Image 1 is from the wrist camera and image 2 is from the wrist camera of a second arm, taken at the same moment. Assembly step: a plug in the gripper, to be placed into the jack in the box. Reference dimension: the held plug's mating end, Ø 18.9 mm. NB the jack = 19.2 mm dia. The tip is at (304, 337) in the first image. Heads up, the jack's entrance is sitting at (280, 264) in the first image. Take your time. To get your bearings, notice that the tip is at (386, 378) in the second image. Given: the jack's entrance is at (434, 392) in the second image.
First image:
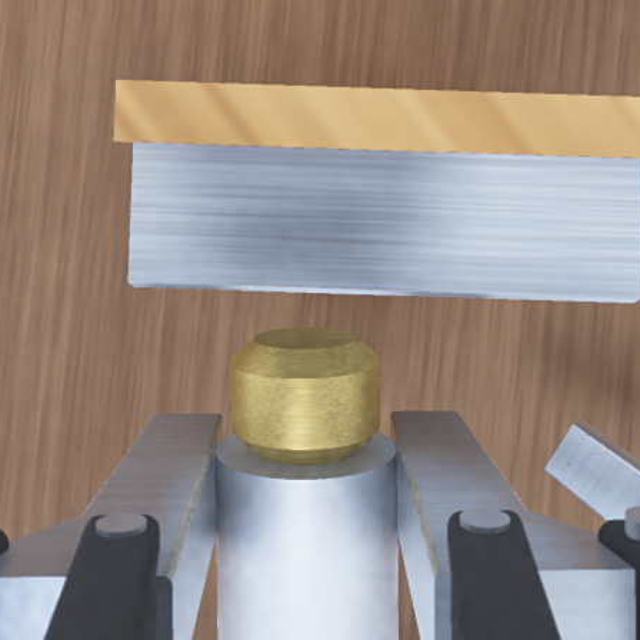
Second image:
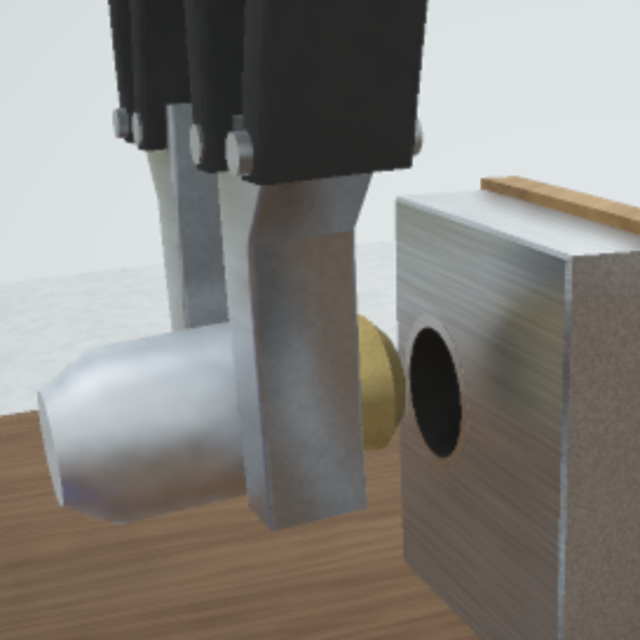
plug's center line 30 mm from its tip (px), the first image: (307, 573)
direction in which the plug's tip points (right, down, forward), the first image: [-0.01, -1.00, 0.00]
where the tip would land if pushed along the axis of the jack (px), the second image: (443, 370)
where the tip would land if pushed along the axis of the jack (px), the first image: (307, 268)
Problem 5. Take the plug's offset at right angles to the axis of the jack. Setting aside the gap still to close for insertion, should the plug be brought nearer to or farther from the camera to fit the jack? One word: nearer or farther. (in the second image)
farther
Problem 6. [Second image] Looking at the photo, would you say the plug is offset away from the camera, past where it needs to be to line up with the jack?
No
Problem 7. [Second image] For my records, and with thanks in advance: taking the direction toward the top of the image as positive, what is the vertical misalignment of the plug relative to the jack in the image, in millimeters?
+3 mm
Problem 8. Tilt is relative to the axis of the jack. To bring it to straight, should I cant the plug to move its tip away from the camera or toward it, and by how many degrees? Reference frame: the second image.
Tip toward the camera, 2°
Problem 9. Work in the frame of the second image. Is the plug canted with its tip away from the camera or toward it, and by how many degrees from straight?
Tip away from the camera, 2°
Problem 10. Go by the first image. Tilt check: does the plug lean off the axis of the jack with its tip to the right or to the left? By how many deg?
left, 3°
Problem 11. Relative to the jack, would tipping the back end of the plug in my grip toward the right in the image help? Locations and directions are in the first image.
No
